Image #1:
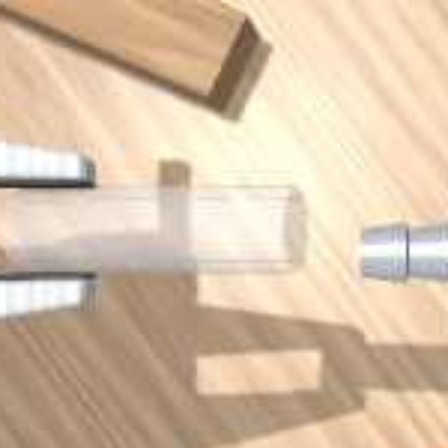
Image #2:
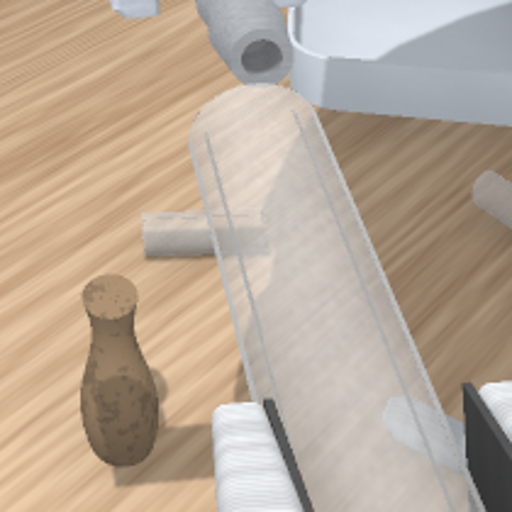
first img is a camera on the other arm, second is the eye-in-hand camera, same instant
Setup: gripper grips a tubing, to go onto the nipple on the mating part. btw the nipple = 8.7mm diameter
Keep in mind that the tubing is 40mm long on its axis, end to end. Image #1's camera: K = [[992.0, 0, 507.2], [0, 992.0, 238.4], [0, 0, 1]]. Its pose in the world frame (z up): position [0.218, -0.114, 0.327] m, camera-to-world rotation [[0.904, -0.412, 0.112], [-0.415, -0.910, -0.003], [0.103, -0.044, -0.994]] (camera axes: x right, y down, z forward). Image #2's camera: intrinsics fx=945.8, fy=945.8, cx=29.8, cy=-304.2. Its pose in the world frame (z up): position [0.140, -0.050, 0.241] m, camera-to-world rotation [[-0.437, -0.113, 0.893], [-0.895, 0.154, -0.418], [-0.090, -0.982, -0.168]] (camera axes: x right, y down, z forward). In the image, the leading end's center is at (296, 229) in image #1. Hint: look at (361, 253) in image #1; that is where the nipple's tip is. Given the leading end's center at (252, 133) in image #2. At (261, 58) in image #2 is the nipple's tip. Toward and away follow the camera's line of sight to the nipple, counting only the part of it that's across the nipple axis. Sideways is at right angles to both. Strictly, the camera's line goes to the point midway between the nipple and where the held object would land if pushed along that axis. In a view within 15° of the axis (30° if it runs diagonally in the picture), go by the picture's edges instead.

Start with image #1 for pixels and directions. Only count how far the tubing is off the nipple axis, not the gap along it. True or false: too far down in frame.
False
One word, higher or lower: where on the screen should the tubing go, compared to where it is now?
lower
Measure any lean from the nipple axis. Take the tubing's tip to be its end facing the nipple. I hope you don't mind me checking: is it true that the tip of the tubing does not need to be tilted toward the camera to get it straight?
Yes
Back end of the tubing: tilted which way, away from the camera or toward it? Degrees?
Away from the camera, 11°
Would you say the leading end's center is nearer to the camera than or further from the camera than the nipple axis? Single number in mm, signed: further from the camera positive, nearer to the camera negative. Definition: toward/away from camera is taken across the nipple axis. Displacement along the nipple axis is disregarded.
2.1
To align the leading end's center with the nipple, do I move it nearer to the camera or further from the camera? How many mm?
2.1 mm nearer
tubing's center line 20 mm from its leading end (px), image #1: (161, 230)
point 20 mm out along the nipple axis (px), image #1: (216, 253)
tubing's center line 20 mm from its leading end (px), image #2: (321, 337)
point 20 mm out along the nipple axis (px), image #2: (326, 186)
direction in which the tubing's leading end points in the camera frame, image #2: [-0.04, -0.35, 0.94]
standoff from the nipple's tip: 9.3 mm
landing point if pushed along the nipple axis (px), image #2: (229, 78)
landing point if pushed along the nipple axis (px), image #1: (361, 229)
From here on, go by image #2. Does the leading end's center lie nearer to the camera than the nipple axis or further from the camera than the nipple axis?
further
